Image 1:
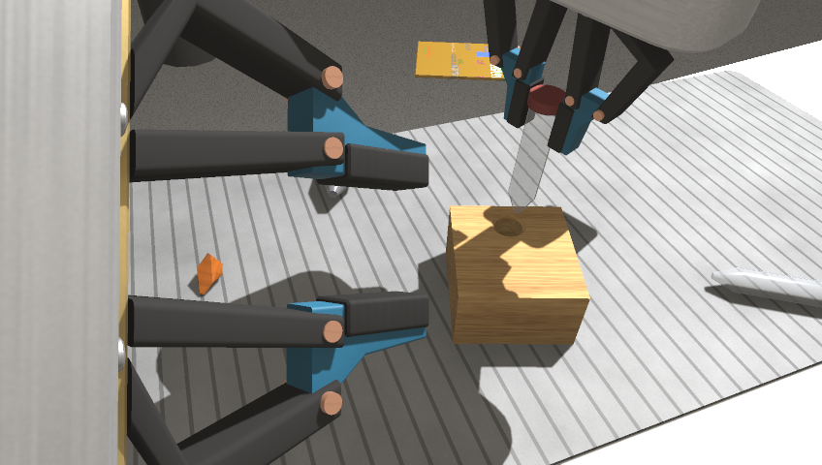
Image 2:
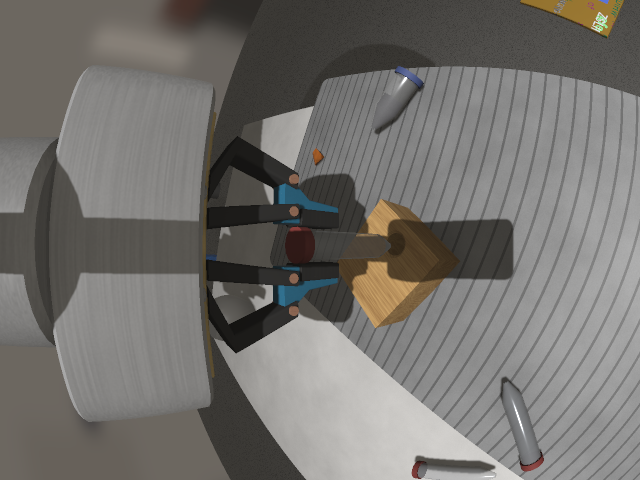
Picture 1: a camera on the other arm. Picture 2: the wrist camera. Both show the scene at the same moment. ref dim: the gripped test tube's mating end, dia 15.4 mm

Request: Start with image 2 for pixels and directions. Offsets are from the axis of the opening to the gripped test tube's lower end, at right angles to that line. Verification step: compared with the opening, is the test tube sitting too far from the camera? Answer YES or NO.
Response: NO

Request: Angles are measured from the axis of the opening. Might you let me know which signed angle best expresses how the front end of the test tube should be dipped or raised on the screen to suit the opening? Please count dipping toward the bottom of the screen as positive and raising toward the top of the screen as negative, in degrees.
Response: +4°

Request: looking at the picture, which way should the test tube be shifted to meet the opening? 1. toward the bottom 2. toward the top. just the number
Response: 2
